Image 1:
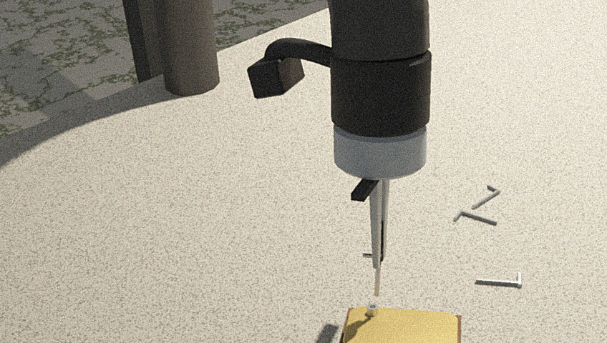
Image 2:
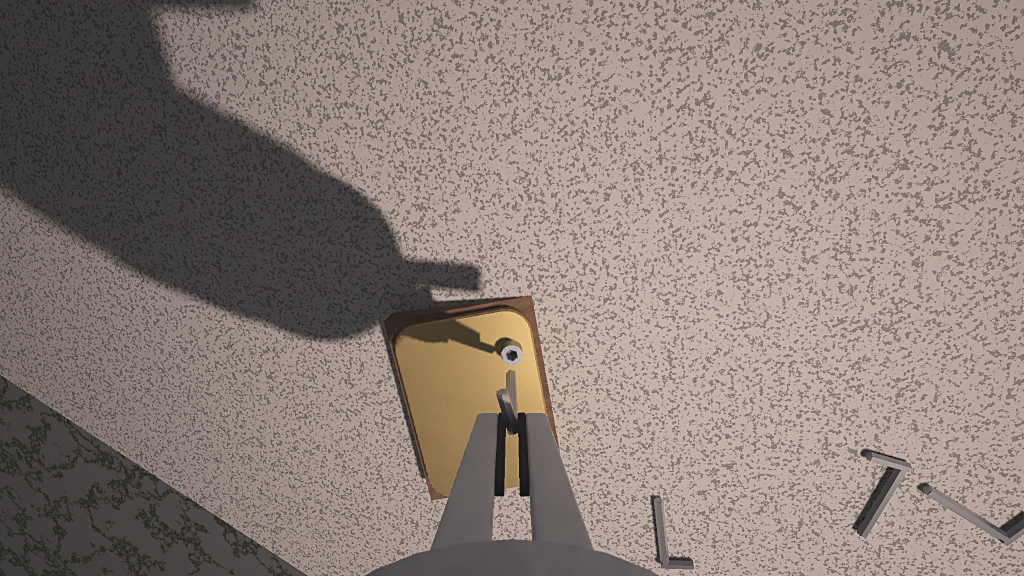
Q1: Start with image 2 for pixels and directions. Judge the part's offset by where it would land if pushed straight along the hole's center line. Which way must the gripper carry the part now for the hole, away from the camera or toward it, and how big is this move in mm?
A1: Toward the camera, 3.2 mm.
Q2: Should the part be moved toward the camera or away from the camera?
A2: toward the camera
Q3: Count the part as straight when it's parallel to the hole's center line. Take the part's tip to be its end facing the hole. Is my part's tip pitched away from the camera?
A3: No.
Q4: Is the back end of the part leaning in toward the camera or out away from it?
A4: away
